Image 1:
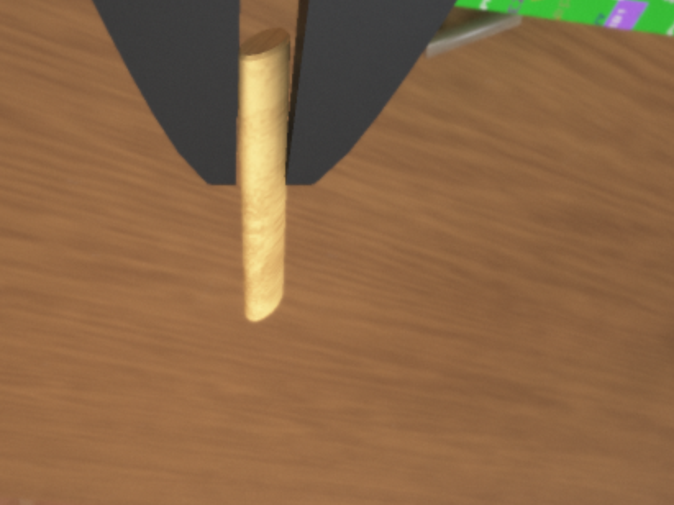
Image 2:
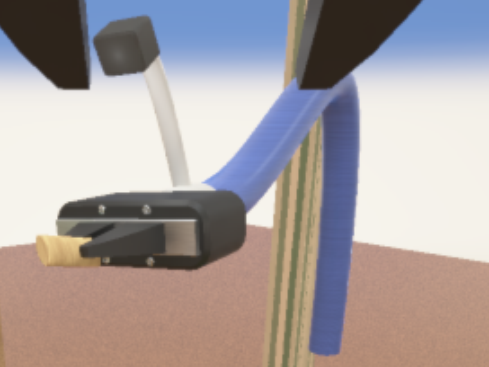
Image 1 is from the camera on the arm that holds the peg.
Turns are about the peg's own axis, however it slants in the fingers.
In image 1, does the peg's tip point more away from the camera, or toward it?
away
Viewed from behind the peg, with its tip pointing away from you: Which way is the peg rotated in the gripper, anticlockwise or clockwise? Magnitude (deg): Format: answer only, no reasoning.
clockwise, 21 degrees
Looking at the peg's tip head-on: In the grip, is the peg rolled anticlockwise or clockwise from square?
anticlockwise
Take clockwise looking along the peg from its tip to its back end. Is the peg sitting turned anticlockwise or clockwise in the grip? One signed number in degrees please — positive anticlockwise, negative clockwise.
21
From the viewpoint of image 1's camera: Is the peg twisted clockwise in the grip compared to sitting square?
yes
